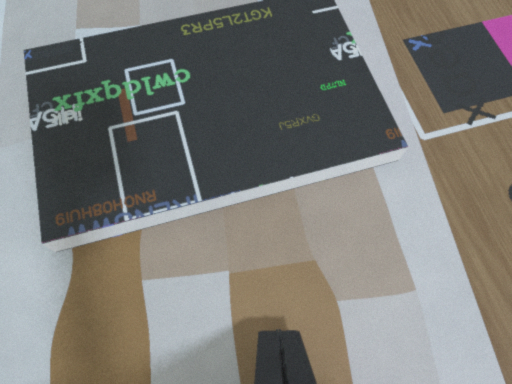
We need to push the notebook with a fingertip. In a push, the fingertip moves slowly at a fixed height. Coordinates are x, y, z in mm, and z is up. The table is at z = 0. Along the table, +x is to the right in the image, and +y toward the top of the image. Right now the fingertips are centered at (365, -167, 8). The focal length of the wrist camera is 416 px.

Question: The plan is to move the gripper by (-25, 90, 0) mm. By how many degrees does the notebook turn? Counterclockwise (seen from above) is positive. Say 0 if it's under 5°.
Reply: 0

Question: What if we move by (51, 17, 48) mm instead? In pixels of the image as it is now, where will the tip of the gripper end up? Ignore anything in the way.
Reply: (478, 252)

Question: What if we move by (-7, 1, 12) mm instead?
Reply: (259, 331)

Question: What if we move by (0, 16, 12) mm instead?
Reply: (279, 285)
